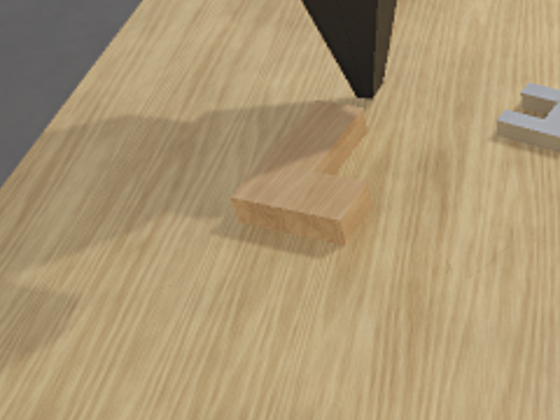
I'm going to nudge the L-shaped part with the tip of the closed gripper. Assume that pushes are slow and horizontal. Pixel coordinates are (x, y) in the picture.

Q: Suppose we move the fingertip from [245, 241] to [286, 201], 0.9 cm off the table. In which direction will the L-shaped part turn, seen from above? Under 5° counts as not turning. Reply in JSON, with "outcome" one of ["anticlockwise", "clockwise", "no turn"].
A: {"outcome": "no turn"}
